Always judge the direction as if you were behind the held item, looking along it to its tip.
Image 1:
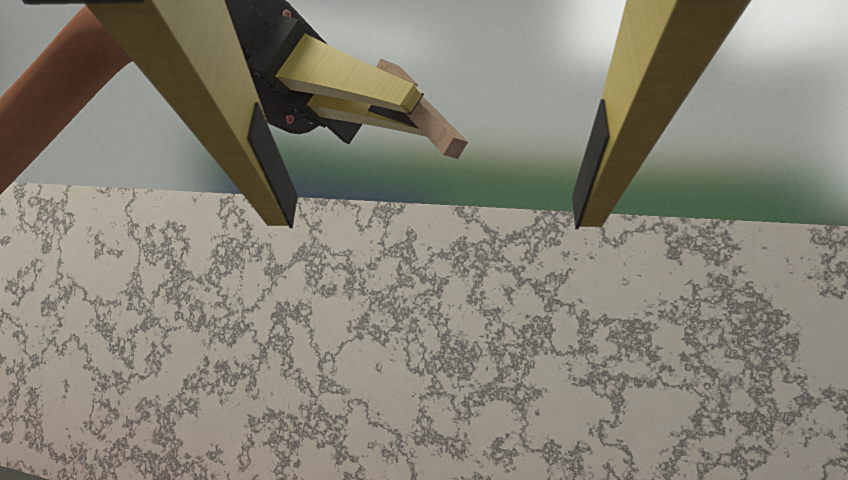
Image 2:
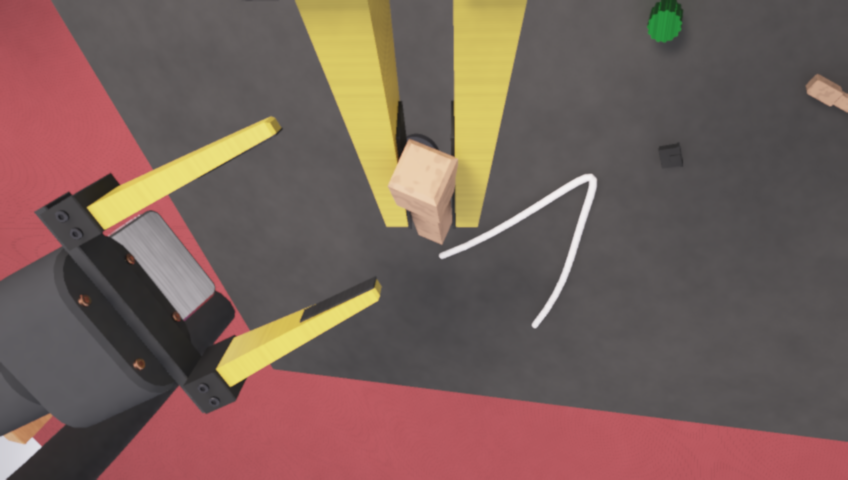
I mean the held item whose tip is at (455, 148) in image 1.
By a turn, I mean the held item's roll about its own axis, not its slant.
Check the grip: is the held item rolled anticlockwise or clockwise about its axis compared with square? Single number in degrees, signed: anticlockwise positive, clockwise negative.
-23

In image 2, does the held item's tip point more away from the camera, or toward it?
Away

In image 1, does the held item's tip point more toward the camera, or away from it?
Toward
